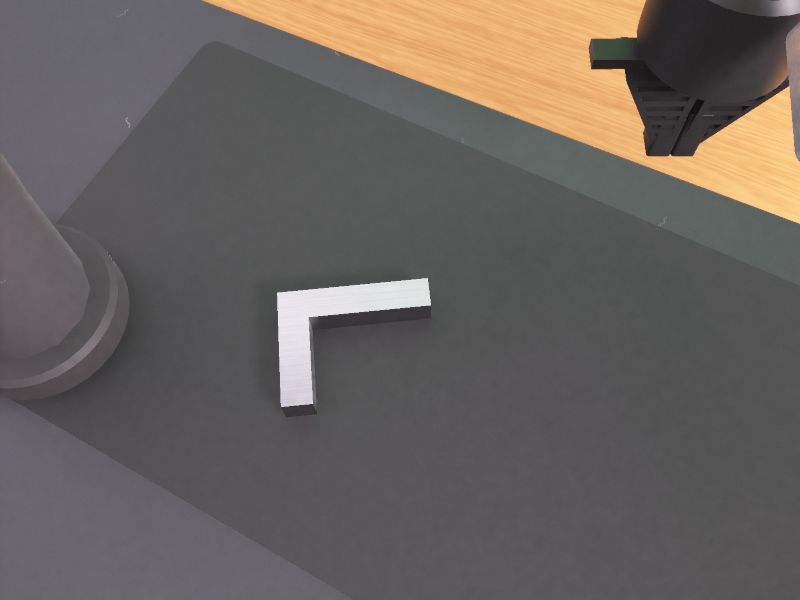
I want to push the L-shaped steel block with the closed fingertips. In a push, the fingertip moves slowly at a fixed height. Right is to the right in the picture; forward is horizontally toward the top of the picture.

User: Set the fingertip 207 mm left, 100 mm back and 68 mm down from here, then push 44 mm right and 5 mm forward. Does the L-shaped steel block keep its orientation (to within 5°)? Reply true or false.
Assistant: false
